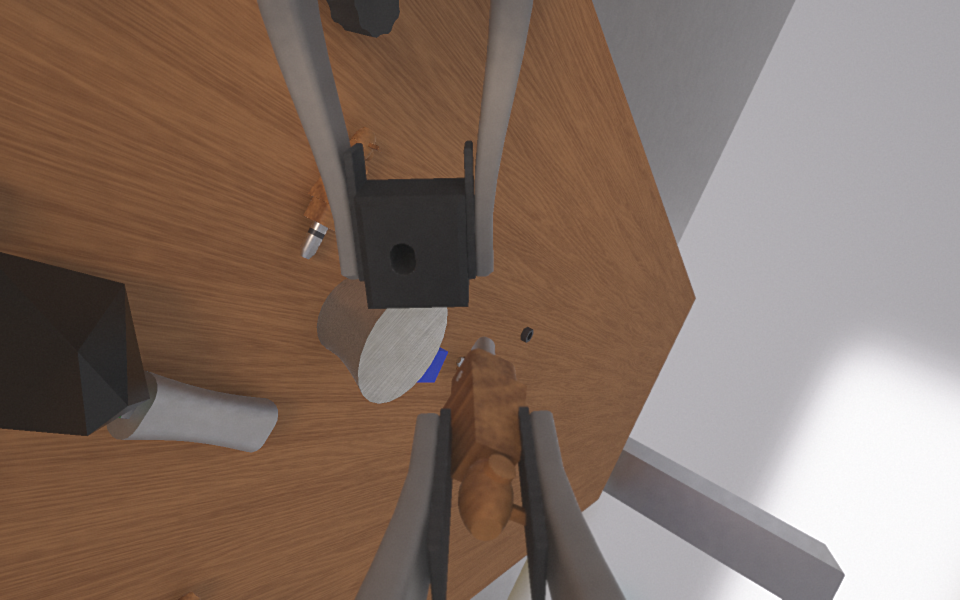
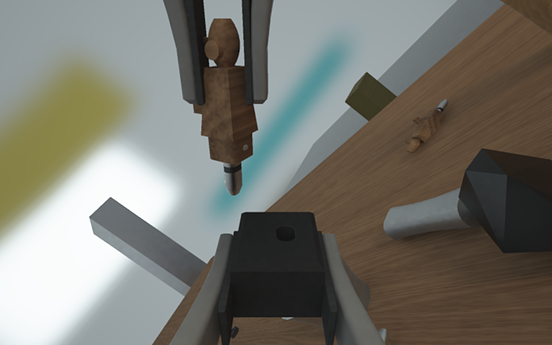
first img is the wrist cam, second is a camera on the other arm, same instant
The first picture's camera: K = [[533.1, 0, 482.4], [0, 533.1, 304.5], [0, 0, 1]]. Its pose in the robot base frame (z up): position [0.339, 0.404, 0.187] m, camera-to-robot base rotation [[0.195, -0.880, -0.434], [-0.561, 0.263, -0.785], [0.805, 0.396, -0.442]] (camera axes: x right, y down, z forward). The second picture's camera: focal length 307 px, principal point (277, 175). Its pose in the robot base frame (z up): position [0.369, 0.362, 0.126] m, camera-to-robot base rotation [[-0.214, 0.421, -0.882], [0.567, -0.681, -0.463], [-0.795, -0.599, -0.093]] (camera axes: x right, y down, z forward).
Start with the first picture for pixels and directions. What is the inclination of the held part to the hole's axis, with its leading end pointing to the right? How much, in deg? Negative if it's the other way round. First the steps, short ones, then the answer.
Leading end at (482, 343)
50 mm back along its center line: (485, 470)
If it were straight, that would be at (485, 470)
The difference has a component of 0.0 px to the right
At about 4.97 px/mm, that's 0.0 / 4.97 = 0.0 mm
Its tail end leans asin(0.0 / 50) = 0° that way
Answer: 0
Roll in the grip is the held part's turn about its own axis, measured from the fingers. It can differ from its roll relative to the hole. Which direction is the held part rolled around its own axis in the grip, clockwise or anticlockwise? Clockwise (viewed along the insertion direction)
clockwise
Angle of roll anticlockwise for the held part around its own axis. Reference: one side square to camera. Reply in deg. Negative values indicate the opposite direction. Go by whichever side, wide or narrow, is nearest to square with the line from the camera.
-29
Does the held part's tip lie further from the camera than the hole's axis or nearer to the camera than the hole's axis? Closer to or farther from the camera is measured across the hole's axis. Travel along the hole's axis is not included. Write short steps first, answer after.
The first picture: leading end at (482, 343), hole at (402, 259)
The second picture: leading end at (234, 193), hole at (285, 232)
Let g be the gap along the axis, d the offset away from the first picture's camera, and s the offset to the right in the first picture
s ≈ 24.5 mm
In the first picture it looks 15.2 mm out along the axis: 0.39 g + 0.9 d - 0.2 s = 15.2
In the second picture it looks 15.9 mm out along the axis: 0.81 g + 0.58 d + 0.08 s = 15.9
Solving: g = 1.8 mm, d = 21.6 mm
Answer: further
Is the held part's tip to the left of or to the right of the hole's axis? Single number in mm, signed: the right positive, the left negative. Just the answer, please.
24.5
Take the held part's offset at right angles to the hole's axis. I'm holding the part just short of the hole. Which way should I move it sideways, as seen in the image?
Left.
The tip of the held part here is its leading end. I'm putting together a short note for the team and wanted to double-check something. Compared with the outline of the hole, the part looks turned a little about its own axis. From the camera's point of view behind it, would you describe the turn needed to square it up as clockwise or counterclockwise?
Counterclockwise
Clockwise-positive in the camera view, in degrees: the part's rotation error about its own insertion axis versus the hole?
29°
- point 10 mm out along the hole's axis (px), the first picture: (397, 274)
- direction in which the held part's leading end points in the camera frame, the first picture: [-0.01, -0.44, 0.90]
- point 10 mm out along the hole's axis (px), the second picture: (286, 207)
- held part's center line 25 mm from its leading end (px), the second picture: (230, 135)
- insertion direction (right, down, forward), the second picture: [0.00, 0.90, 0.43]
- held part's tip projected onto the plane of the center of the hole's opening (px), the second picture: (234, 196)
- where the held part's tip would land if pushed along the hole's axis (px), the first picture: (482, 340)
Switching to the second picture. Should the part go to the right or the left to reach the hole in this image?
The right
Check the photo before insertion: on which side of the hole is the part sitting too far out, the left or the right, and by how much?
The left, 18.7 mm
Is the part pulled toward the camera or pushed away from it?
pushed
